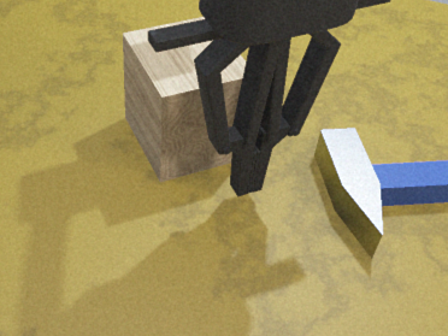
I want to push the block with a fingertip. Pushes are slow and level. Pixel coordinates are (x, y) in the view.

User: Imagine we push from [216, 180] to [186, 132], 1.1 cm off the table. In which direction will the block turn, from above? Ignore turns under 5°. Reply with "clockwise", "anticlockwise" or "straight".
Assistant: straight
